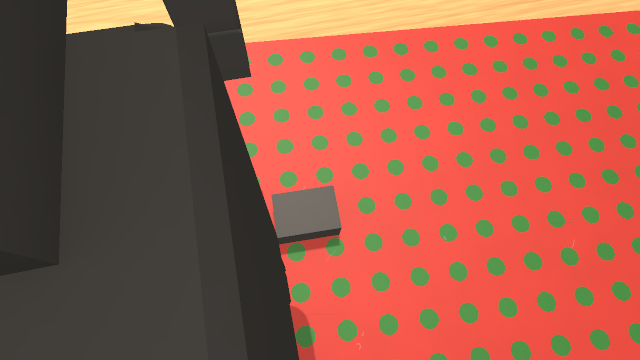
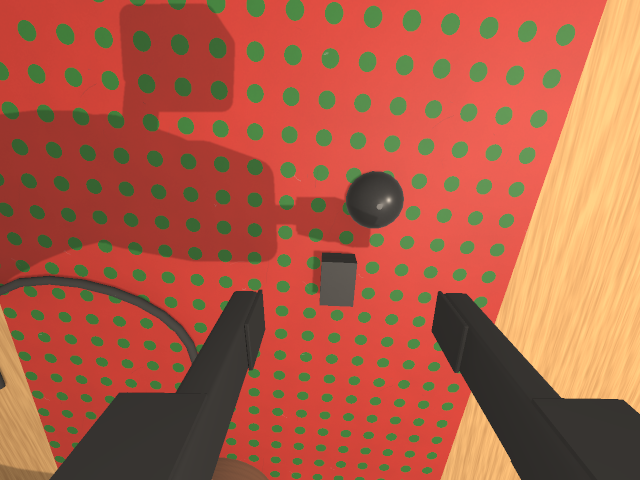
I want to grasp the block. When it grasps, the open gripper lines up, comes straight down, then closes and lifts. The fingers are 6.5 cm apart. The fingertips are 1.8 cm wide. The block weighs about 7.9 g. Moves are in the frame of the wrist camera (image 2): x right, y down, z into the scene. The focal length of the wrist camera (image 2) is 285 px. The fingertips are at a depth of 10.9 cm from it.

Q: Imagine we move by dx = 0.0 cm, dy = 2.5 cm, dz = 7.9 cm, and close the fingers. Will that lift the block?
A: No
